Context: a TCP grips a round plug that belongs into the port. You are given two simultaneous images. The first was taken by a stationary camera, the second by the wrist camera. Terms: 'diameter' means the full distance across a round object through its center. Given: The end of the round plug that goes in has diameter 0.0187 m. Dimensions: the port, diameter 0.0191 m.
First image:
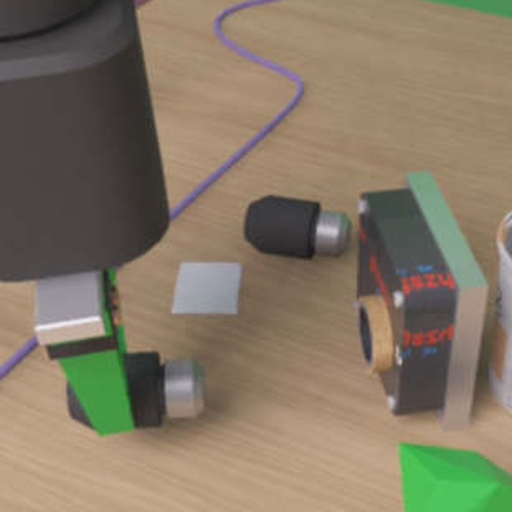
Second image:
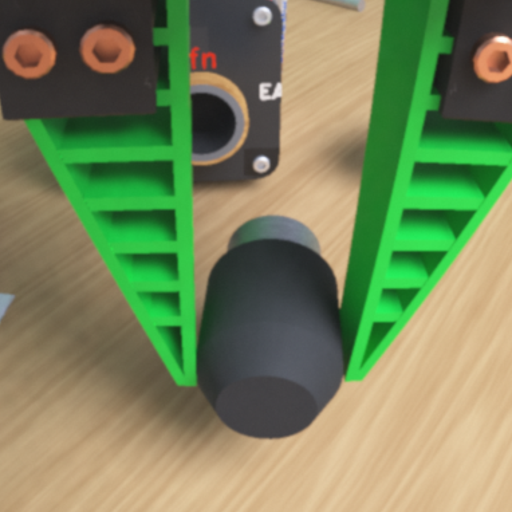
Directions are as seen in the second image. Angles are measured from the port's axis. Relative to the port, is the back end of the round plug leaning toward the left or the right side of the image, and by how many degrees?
Toward the left side, 7 degrees
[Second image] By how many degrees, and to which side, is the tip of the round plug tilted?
7° to the right
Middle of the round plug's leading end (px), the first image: [203, 386]
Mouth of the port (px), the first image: [365, 334]
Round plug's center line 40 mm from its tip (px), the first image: [76, 393]
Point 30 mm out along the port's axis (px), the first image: [277, 345]
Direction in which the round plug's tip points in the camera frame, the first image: [1.00, -0.05, 0.06]
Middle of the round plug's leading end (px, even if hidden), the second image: [274, 245]
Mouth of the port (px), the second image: [201, 124]
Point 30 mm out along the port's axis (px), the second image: [202, 179]
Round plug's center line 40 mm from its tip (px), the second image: [266, 401]
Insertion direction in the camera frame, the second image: [-0.02, -0.66, 0.75]
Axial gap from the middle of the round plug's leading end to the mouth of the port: 56.3 mm
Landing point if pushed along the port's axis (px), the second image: [253, 123]
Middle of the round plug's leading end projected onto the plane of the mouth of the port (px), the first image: [375, 363]
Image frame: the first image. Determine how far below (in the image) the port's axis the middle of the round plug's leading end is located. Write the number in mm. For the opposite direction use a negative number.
10.0
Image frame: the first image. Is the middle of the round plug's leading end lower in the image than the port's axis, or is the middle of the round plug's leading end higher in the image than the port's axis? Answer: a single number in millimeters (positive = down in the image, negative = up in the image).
10.0
